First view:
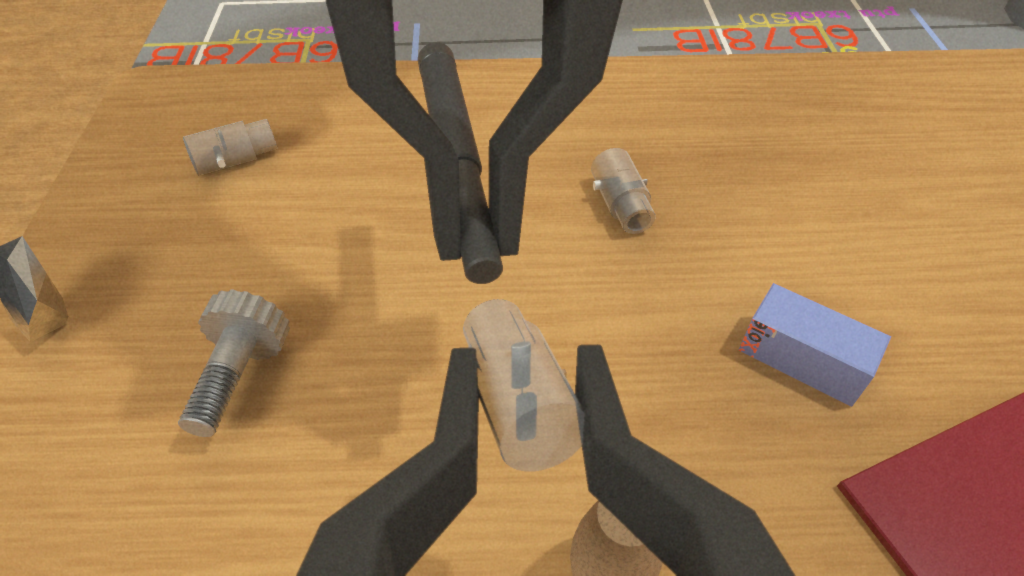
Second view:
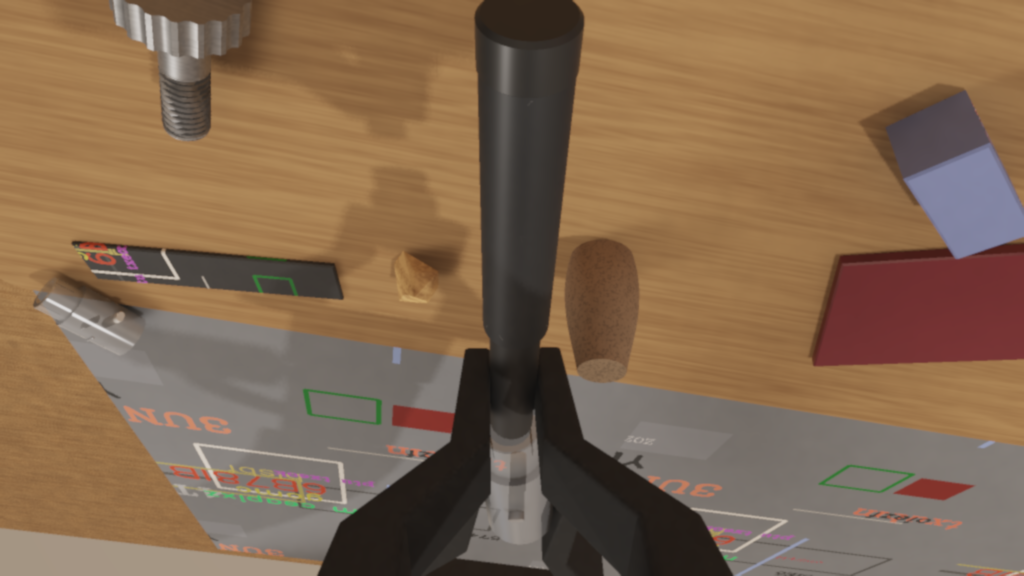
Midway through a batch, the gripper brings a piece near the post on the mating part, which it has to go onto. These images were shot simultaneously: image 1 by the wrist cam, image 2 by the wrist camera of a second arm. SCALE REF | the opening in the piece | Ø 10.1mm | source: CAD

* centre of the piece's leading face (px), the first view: (492, 323)
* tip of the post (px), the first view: (484, 272)
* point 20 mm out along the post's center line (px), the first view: (499, 338)
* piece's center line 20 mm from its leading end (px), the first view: (518, 380)
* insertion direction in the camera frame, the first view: [-0.19, -0.74, 0.65]
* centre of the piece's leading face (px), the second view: (510, 428)
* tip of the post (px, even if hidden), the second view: (511, 420)
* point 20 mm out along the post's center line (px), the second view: (509, 457)
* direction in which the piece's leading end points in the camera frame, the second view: [-0.08, -0.76, -0.64]
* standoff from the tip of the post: 12.4 mm
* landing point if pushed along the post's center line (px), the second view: (511, 404)
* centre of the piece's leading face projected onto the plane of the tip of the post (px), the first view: (483, 284)
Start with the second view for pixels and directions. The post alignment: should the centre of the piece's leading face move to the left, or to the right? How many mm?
right, 0.2 mm
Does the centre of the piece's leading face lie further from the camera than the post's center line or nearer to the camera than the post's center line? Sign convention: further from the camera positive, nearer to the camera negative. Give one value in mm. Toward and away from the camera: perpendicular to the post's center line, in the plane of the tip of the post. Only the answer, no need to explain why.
4.1
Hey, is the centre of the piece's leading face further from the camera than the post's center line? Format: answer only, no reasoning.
yes
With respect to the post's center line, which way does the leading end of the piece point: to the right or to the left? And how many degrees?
left, 6.2°
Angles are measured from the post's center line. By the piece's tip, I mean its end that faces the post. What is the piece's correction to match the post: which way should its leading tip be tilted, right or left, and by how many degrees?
Right, 6.2 degrees
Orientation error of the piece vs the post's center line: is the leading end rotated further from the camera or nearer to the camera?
further
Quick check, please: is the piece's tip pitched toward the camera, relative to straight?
No
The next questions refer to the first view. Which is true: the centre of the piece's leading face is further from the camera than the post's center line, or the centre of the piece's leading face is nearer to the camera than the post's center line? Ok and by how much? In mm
further, 4.0 mm
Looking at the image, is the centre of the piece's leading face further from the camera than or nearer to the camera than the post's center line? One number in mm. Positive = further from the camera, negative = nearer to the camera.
4.0
